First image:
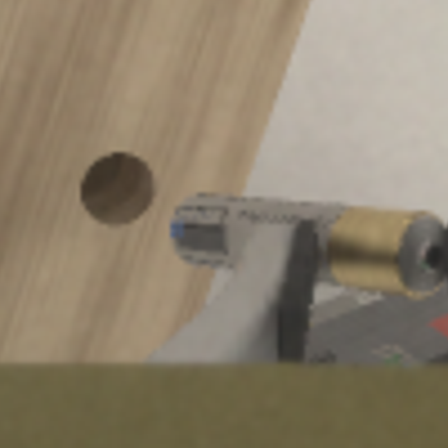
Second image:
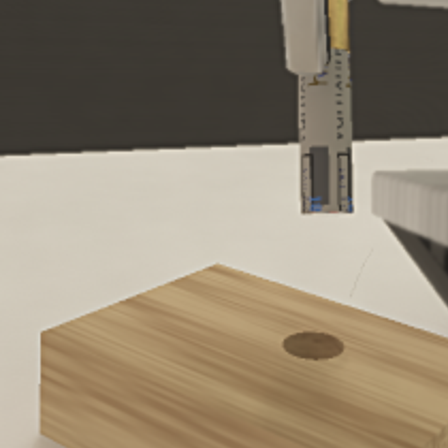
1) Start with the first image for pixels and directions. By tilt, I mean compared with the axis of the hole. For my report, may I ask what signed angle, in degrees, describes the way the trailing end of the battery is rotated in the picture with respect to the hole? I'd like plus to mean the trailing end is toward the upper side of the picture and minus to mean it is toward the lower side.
+9.0°
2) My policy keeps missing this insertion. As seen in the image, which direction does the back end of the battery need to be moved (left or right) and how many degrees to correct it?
Left, 19.6 degrees
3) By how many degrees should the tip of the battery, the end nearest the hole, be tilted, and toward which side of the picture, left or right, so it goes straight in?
19.6° to the right
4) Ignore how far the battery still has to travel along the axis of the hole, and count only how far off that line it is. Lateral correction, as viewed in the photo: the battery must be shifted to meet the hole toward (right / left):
Left
